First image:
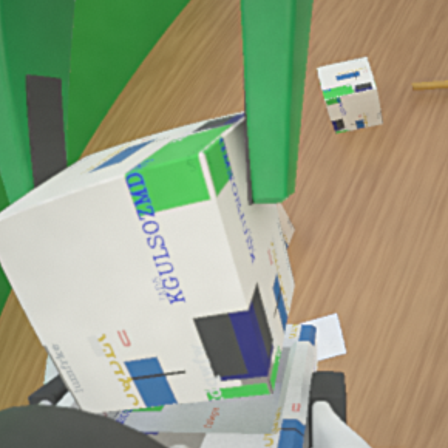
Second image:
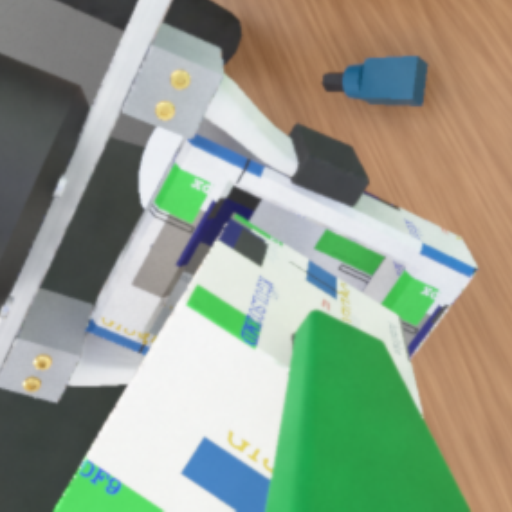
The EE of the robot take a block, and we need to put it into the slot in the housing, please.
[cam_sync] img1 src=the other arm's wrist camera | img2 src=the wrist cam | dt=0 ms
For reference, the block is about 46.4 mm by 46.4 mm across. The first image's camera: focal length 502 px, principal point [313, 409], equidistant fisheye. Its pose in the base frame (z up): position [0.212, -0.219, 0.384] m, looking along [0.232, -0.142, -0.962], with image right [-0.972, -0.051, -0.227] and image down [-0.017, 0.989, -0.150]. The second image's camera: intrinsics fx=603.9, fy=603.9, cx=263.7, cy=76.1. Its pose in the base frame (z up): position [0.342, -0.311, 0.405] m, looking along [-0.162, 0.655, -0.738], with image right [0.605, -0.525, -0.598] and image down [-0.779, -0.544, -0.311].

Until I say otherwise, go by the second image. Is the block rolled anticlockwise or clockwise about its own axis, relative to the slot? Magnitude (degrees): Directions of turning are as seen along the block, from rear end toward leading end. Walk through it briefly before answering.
Across its leading end, its midline runs from [186, 289] to [348, 394]
Matched to the slot, that would run from [184, 292] to [350, 391]
So it's rolled about 2° clockwise
So: clockwise, 2 degrees
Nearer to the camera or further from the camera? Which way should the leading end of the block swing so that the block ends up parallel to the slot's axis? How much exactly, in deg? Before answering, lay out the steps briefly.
If it were straight, the block would be seen about 42° from end-on
It's seen about 28° from end-on
Its rear end leans 42 - 28 = 14° nearer to the camera, so its leading end points further from the camera
So: nearer, 14 degrees
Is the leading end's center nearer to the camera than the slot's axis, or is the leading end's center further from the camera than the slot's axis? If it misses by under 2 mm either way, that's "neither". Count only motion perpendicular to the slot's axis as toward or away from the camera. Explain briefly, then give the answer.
The second image: leading end at [266, 341], slot at [275, 305]
The first image: leading end at [195, 343], slot at [187, 376]
Let g be the gap along the axis, d the offset away from the second image's camera, and s the offset to the right in the second image
s ≈ -2.2 mm
In the second image it looks 8.1 mm out along the axis: 0.63 g + 0.78 d + 0.01 s = 8.1
In the first image it looks 7.9 mm out along the axis: 0.91 g + 0.07 d + 0.41 s = 7.9
Solving: g = 9.5 mm, d = 2.8 mm
So: further
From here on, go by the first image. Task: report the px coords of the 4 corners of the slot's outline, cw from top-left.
[134, 342], [290, 340], [269, 429], [61, 424]
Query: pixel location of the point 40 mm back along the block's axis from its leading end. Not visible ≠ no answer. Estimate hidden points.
[141, 193]
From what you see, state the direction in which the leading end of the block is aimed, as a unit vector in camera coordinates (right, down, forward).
[0.18, 0.73, 0.65]
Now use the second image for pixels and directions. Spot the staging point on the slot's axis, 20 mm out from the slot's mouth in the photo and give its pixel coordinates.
[276, 364]
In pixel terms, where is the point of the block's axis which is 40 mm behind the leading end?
[241, 454]
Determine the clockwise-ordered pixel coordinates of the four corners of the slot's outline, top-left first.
[232, 188], [408, 271], [312, 407], [147, 338]
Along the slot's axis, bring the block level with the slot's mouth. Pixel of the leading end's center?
[266, 314]
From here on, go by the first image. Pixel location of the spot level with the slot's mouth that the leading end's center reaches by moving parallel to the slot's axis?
[199, 377]
